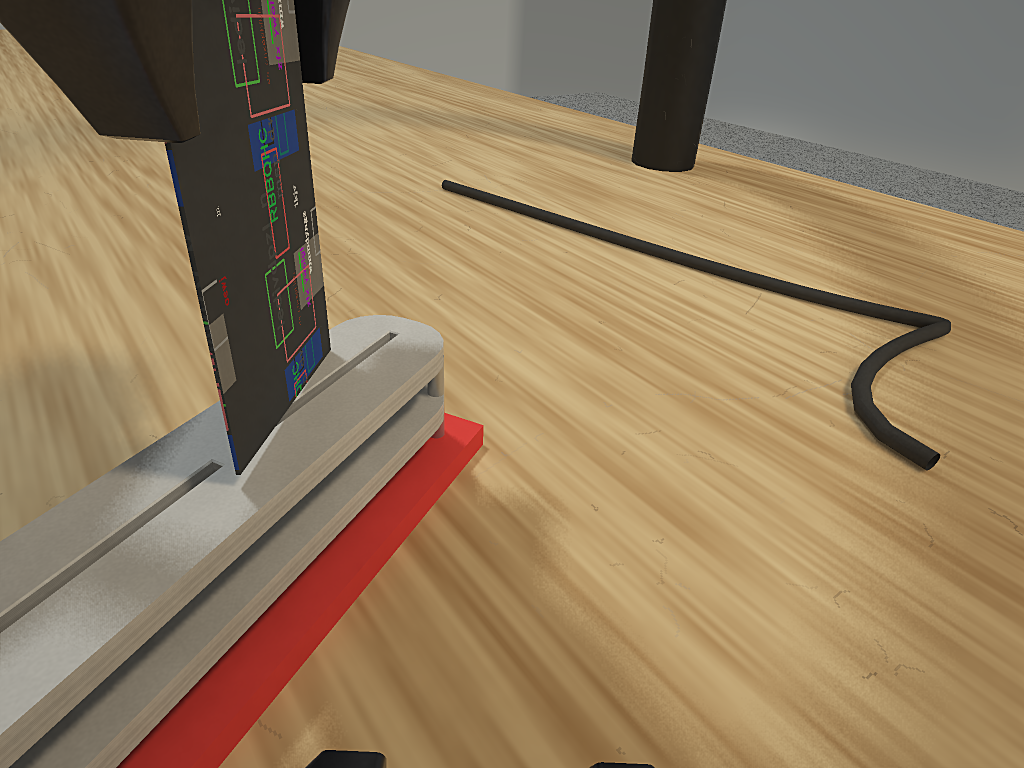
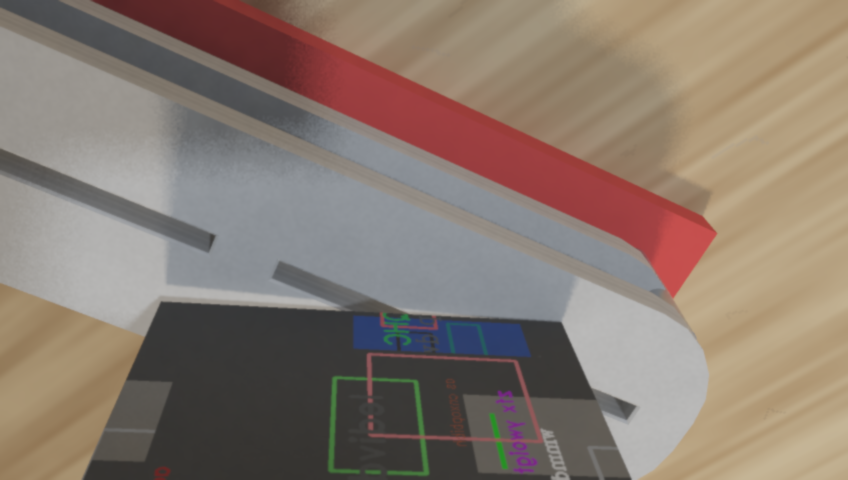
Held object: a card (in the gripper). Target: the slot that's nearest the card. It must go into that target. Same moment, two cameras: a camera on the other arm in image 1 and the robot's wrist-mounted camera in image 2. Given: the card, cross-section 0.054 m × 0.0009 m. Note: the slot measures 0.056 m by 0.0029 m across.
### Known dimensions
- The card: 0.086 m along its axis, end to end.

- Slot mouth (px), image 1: (331, 378)
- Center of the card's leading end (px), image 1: (291, 403)
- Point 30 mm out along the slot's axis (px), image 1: (317, 266)
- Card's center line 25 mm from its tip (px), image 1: (276, 303)
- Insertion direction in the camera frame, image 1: [-0.05, 0.84, 0.54]
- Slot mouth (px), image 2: (462, 346)
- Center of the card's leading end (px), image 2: (365, 314)
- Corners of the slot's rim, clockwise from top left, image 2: (278, 262), (637, 407), (627, 422), (271, 279)
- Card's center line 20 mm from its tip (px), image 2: (367, 400)
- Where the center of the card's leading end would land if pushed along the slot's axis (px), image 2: (366, 308)
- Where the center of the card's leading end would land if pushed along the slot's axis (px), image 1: (291, 408)
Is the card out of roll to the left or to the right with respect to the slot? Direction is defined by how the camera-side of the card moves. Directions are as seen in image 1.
Right
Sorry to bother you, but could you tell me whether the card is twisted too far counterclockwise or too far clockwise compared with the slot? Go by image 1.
Counterclockwise
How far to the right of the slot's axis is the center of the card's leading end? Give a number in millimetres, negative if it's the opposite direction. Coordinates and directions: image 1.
-10
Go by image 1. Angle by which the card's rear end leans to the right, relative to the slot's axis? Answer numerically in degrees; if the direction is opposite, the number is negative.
1
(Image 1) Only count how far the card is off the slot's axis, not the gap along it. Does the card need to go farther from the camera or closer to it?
Farther from the camera, by 11 mm.
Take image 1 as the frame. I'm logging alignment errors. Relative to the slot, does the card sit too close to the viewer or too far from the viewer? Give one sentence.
It sits too close to the viewer.
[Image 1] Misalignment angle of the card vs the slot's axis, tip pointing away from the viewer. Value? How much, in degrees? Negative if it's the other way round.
-3
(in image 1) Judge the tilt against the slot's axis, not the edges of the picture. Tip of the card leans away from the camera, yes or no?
No
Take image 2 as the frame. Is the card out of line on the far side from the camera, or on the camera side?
On the camera side, 6 mm.
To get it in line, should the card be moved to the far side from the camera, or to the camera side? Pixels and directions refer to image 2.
To the far side from the camera, 6 mm.
